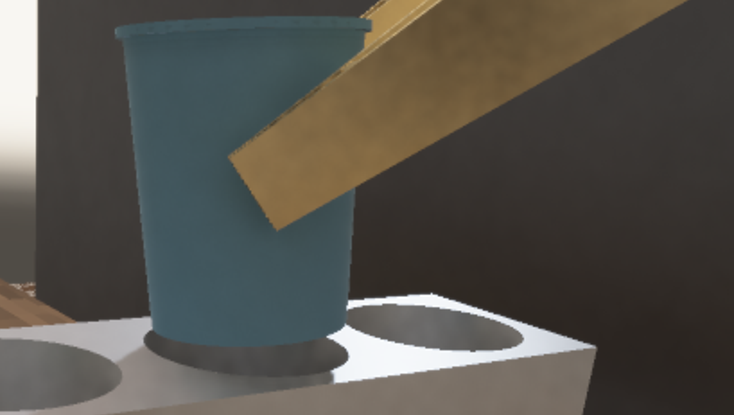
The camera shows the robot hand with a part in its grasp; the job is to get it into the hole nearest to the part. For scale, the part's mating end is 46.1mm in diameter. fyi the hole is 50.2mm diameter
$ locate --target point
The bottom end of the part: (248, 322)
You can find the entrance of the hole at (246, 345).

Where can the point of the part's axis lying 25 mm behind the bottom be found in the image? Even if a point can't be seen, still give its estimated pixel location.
(246, 215)
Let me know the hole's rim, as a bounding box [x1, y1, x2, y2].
[143, 319, 349, 376]
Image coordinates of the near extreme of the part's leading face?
(246, 346)
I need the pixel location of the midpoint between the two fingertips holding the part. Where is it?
(239, 181)
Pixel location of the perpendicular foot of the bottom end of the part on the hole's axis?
(248, 319)
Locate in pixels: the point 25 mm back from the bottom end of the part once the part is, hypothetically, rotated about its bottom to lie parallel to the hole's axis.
(258, 216)
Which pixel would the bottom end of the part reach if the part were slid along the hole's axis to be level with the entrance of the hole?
(246, 348)
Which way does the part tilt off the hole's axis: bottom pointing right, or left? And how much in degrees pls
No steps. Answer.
6° right
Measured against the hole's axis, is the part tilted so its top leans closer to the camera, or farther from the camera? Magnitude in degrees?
1° farther
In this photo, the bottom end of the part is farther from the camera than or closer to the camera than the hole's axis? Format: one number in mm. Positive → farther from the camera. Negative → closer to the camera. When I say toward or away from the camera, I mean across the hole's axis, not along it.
-3
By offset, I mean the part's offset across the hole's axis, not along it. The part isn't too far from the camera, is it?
No, it isn't.
